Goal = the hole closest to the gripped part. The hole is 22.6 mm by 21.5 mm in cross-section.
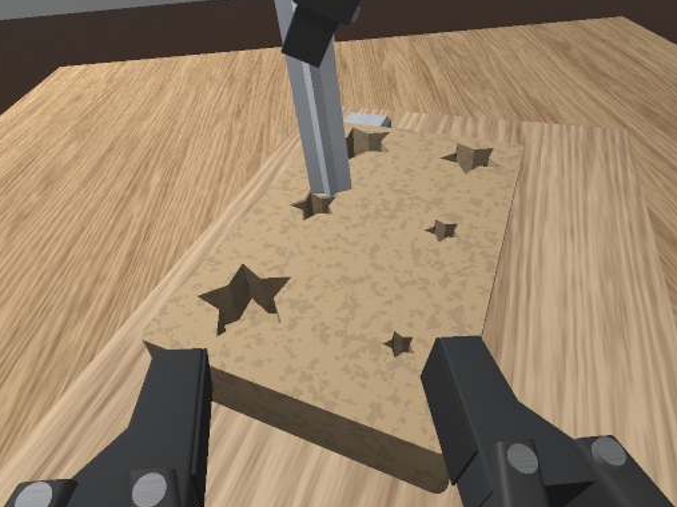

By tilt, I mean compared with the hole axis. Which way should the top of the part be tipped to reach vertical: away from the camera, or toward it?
toward
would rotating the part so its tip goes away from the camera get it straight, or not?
yes
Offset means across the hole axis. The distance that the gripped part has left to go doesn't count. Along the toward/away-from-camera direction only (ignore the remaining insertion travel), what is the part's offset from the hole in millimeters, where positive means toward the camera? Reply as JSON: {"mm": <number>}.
{"mm": 4.3}
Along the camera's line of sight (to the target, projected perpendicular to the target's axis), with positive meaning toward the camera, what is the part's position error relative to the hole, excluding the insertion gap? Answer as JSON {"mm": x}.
{"mm": 4.3}
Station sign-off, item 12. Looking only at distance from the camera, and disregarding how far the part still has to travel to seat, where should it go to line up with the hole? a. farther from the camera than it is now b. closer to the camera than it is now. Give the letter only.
a
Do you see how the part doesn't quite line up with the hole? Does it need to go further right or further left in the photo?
It needs to go further left.
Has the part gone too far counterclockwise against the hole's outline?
Yes
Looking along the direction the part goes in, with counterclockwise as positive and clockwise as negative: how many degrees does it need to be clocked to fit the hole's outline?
-21°
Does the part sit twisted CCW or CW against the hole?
It sits twisted 21° CCW.
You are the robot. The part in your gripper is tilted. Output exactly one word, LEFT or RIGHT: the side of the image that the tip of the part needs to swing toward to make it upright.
LEFT
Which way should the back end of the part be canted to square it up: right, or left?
It should be canted right.
